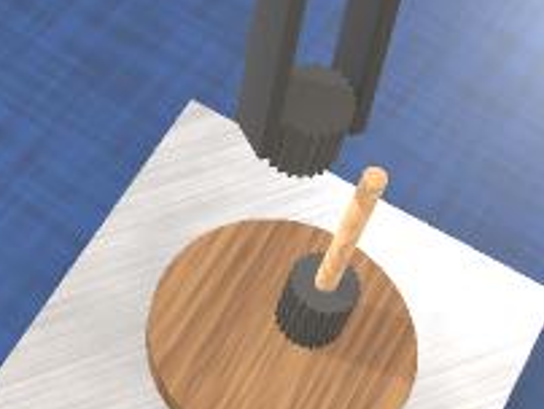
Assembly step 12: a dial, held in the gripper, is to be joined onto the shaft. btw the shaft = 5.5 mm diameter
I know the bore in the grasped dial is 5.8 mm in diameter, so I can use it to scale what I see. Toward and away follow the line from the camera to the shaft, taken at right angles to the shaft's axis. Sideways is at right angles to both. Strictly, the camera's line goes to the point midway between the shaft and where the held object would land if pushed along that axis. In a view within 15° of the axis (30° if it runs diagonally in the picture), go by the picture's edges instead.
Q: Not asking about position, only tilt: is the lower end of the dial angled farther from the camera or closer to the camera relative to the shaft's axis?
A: farther
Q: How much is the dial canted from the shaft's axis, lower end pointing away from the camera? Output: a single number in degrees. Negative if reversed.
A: 7
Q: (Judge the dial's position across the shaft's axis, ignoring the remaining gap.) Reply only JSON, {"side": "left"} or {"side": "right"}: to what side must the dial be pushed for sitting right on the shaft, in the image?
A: {"side": "right"}
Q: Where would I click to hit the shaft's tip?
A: (375, 177)
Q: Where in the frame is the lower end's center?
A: (298, 142)
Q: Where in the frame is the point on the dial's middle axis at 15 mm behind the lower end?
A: (311, 107)
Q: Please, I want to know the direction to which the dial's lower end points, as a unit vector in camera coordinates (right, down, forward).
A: [-0.03, 0.44, 0.90]
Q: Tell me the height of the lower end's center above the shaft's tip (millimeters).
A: 4.1 mm
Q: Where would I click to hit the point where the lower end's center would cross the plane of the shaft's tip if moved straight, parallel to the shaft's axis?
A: (294, 153)
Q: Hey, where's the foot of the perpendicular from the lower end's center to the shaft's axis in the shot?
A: (380, 166)
